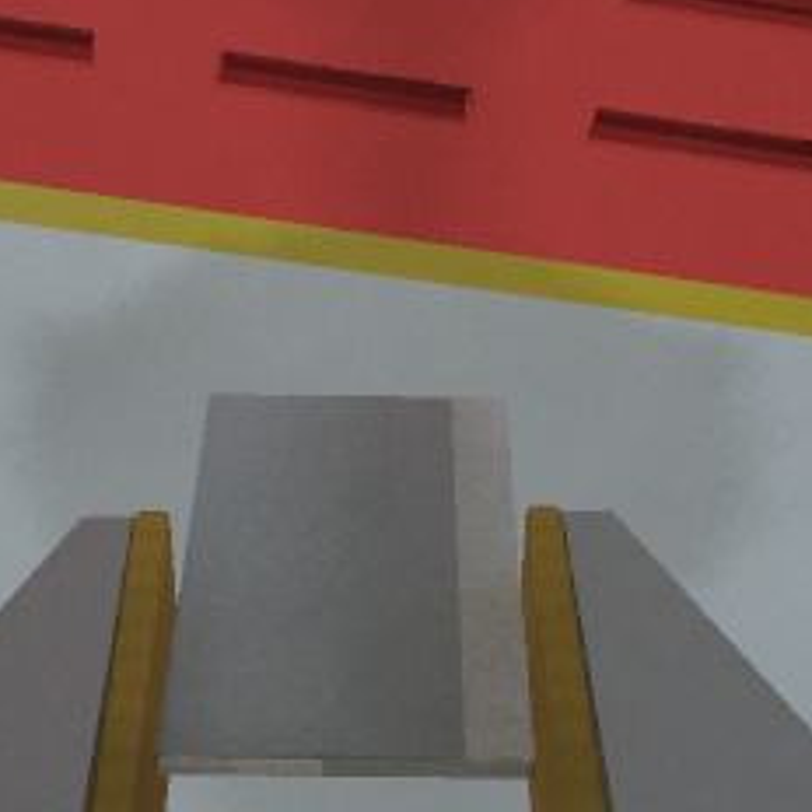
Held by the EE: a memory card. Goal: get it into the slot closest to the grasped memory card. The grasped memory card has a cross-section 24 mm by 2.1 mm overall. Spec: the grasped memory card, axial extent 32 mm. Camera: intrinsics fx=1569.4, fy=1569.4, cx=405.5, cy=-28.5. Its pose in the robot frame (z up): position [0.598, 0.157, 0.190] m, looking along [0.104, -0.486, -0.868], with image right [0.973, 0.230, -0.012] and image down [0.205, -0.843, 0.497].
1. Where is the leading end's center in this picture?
(357, 403)

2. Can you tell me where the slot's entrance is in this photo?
(345, 87)

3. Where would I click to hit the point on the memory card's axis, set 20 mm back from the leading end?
(350, 609)

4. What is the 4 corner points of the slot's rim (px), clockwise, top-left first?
(222, 52), (472, 91), (465, 122), (218, 84)

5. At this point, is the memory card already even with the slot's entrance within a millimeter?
No

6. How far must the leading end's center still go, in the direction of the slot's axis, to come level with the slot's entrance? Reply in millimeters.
40.4 mm

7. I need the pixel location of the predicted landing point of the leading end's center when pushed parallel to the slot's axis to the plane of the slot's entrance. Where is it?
(372, 117)

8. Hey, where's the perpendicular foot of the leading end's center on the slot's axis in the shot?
(322, 370)

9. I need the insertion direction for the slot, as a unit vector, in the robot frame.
[0.00, 0.00, -1.00]

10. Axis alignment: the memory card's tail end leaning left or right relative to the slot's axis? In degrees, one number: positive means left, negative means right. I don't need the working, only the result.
-0.7

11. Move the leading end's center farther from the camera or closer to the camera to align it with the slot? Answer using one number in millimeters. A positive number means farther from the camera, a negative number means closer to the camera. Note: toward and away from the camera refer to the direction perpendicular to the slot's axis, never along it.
-3.4

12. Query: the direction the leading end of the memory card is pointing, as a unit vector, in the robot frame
[-0.01, -0.02, -1.00]

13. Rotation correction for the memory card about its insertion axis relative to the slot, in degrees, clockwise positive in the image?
+8.9

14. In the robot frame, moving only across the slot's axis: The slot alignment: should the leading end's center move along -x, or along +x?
-x

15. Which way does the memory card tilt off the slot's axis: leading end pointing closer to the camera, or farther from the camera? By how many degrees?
1.0° farther
